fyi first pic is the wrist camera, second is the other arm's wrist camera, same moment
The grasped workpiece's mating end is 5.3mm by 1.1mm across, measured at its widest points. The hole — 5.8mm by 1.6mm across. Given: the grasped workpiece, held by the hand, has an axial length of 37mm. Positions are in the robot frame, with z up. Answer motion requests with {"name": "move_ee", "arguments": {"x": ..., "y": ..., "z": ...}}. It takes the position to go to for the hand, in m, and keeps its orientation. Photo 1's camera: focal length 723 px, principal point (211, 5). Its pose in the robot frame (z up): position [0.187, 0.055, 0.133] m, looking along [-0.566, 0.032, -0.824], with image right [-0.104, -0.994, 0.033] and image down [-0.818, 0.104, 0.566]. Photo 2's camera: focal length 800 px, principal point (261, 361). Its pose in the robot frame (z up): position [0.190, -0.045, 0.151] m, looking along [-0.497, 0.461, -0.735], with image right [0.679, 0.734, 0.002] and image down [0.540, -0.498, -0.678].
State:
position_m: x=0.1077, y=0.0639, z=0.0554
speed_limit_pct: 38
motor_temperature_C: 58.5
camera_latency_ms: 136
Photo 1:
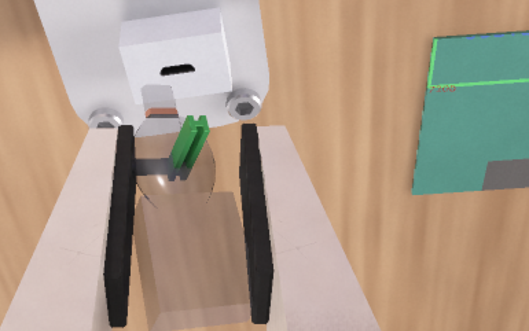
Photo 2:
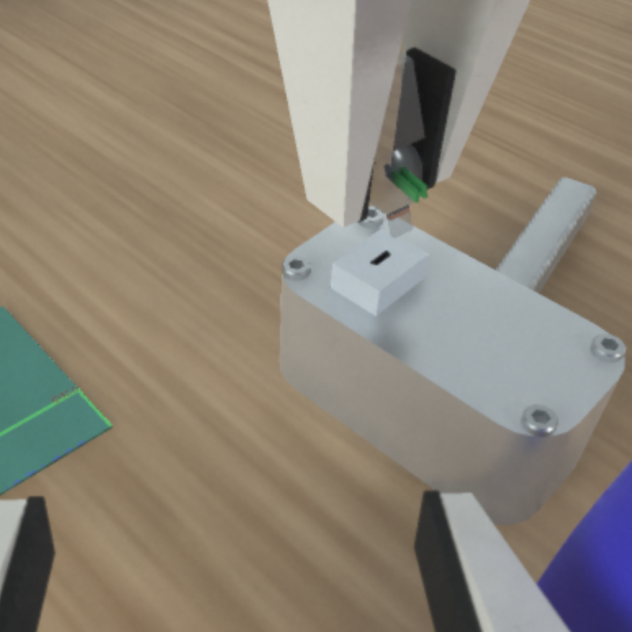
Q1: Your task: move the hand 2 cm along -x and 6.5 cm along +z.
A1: {"name": "move_ee", "arguments": {"x": 0.0877, "y": 0.0639, "z": 0.1204}}
